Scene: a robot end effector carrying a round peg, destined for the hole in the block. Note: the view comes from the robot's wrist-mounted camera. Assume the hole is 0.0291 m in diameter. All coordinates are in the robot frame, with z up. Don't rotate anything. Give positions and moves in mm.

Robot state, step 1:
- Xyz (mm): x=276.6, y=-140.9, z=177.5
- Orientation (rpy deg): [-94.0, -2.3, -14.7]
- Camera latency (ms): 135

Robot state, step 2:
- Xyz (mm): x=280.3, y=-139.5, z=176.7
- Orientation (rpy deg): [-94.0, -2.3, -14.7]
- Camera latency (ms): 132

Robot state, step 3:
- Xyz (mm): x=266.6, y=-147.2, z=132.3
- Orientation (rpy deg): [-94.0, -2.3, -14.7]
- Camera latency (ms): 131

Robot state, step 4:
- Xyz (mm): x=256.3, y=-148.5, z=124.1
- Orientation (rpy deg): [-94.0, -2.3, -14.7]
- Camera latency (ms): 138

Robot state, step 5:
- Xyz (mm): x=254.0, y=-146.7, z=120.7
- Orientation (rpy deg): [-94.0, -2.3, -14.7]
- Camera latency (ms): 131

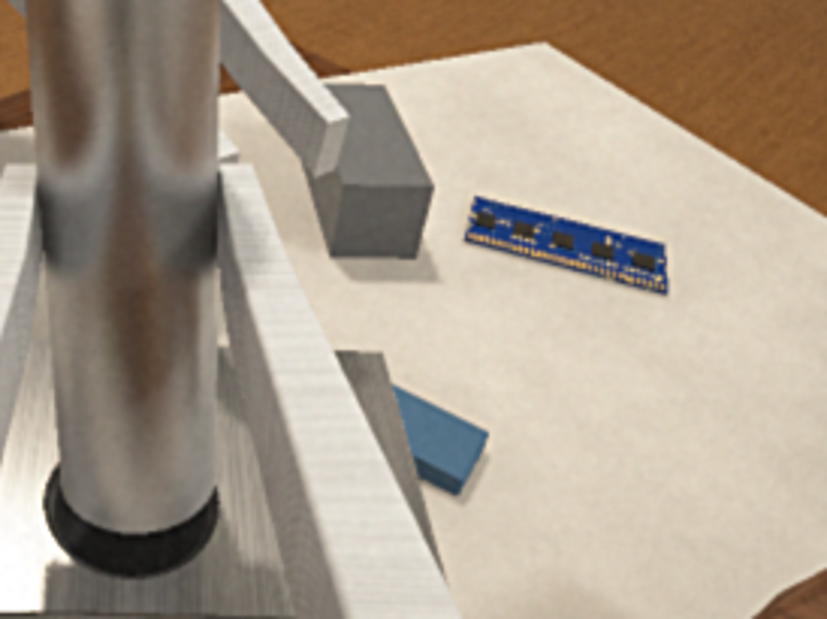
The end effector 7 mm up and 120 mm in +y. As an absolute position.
x=254.0, y=-26.7, z=127.7
